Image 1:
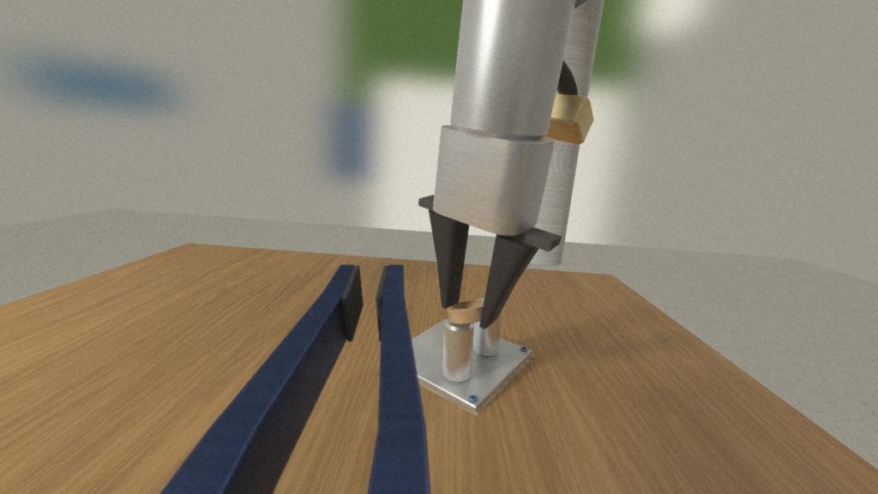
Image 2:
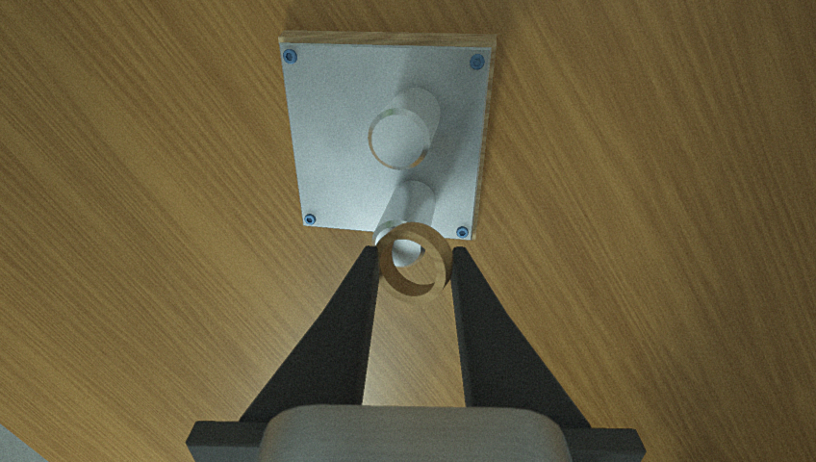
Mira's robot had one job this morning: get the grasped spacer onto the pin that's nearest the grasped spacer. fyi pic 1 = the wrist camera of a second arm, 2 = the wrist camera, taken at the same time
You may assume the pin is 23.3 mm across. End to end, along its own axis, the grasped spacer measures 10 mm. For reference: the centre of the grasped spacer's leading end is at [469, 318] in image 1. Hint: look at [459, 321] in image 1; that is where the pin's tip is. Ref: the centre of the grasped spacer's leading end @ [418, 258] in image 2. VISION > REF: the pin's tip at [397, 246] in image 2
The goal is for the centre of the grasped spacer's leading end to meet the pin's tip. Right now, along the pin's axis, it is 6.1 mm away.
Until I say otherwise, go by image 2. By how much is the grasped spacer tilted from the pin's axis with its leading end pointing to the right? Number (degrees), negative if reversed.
17
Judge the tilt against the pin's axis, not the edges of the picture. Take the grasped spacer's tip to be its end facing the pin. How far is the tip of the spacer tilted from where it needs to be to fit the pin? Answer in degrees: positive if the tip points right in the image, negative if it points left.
+17°
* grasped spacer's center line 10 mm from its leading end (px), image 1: [467, 305]
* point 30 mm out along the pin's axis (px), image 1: [460, 285]
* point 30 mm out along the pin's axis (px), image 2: [382, 290]
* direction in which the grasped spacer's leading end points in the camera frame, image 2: [0.43, -0.34, 0.84]
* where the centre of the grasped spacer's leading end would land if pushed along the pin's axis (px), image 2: [420, 250]
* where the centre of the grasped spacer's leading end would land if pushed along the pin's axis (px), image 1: [469, 325]
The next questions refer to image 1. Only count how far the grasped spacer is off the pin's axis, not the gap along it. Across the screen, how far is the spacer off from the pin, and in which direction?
7.6 mm to the right
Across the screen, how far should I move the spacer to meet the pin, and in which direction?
7.6 mm to the left
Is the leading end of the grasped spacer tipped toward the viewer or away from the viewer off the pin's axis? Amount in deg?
toward, 14°
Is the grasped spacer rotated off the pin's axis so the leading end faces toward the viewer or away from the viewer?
toward
